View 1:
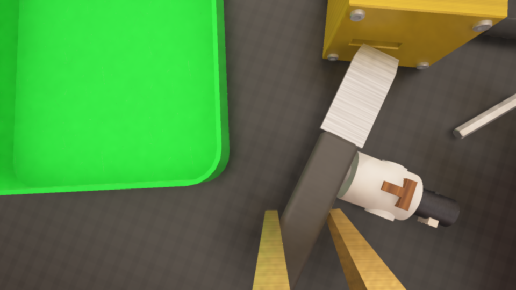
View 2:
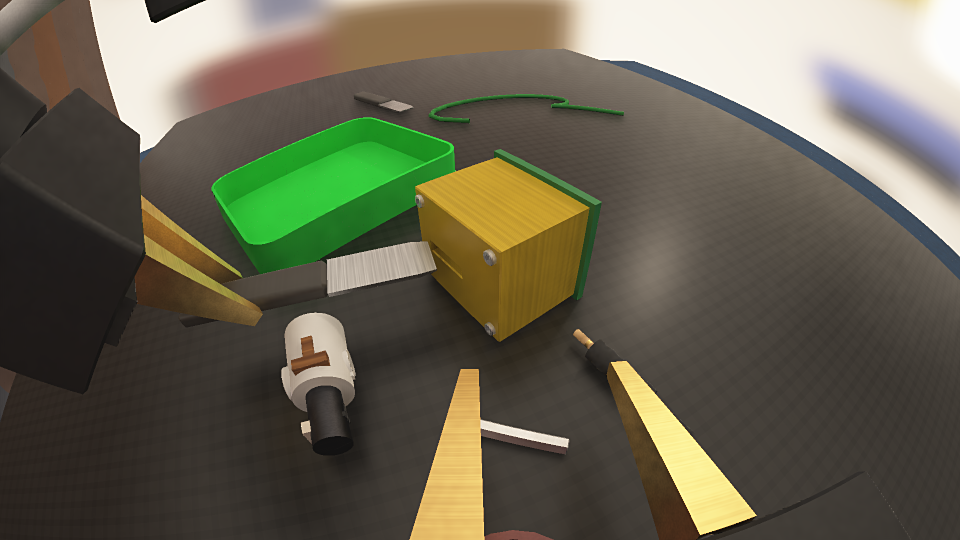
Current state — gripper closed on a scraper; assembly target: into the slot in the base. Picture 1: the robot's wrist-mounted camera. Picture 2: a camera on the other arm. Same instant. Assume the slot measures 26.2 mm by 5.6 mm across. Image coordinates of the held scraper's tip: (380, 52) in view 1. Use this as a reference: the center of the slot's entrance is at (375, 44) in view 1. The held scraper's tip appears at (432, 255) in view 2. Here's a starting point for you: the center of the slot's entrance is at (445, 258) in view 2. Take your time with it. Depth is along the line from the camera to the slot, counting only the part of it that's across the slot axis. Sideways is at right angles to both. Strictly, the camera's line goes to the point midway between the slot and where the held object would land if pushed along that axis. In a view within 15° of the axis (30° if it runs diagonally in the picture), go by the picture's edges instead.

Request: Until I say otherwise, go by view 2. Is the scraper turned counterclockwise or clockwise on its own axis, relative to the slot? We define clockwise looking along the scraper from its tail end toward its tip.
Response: clockwise
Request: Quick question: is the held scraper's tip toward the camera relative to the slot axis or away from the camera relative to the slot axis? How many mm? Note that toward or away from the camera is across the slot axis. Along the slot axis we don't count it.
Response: toward, 4.5 mm
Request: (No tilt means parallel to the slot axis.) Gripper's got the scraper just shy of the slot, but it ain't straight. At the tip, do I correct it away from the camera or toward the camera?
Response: Away
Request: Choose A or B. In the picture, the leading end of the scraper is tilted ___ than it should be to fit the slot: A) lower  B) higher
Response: A
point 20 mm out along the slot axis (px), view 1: (373, 79)
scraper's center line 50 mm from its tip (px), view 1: (340, 137)
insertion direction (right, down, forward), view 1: [0.12, -0.99, 0.09]
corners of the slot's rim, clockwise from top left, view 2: (431, 241), (460, 268), (461, 277), (432, 250)
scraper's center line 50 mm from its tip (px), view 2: (328, 277)
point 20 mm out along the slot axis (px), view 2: (410, 276)
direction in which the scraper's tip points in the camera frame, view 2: [0.95, -0.20, 0.22]
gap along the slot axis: 7.5 mm
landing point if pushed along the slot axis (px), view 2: (445, 249)
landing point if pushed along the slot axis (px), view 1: (381, 38)
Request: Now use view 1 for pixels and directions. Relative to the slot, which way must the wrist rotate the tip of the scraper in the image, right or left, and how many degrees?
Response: Left, 18 degrees
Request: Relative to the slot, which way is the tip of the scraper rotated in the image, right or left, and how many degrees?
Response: Right, 18 degrees
